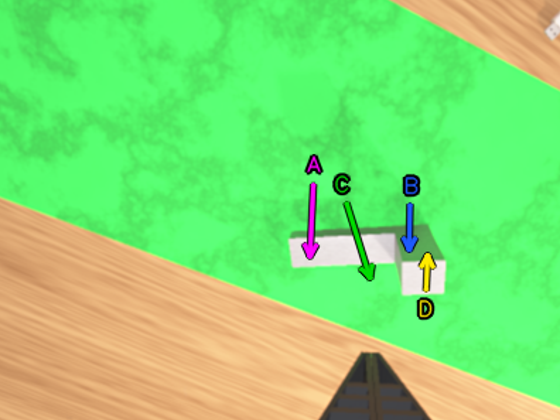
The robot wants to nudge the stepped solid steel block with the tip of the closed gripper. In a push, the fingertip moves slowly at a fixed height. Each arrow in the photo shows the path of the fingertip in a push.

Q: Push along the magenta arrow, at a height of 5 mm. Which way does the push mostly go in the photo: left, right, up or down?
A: down

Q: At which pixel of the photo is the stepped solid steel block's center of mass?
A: [383, 252]

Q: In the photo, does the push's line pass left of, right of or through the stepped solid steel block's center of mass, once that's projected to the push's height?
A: Left of it

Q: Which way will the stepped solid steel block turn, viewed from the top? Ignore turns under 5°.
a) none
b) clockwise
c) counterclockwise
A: c
